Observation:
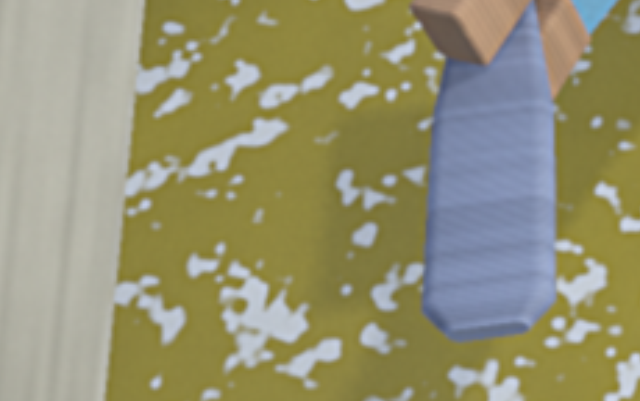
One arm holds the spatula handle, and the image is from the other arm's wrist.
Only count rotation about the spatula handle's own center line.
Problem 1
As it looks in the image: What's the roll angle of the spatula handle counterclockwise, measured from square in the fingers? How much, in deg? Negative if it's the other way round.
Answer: -9

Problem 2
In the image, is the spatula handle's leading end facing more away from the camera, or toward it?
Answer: Toward

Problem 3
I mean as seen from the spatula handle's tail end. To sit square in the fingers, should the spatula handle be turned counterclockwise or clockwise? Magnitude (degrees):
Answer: Clockwise, 9 deg
